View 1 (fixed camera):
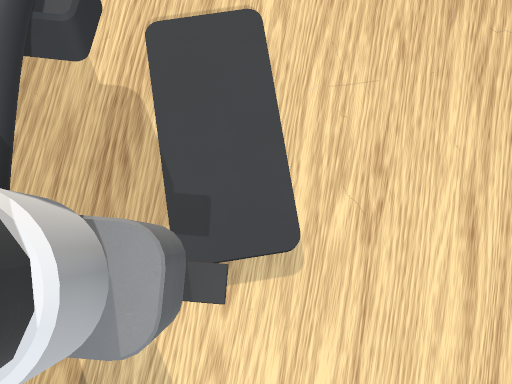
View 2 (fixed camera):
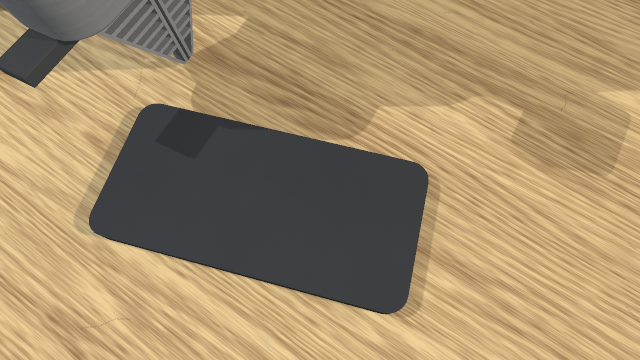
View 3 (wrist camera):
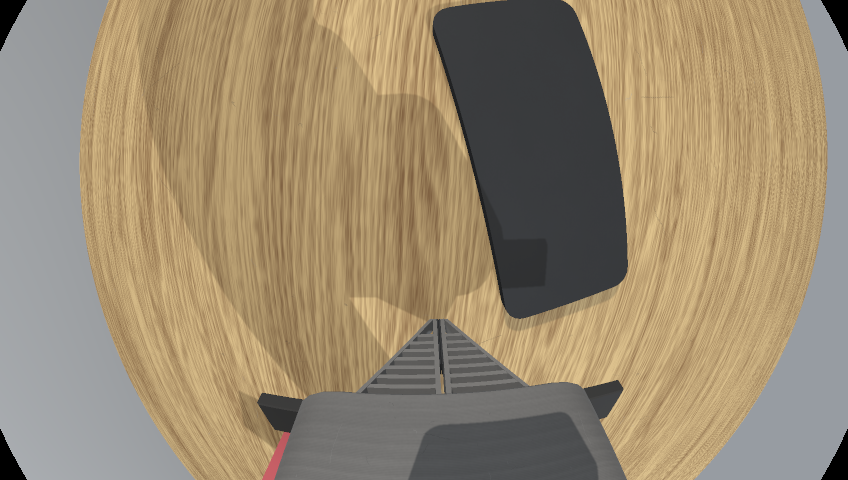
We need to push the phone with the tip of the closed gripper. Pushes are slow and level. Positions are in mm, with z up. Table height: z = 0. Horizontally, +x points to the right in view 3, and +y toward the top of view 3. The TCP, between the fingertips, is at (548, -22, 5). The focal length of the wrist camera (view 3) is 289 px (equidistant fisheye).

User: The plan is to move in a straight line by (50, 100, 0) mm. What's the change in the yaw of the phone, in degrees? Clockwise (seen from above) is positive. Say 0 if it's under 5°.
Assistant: 0
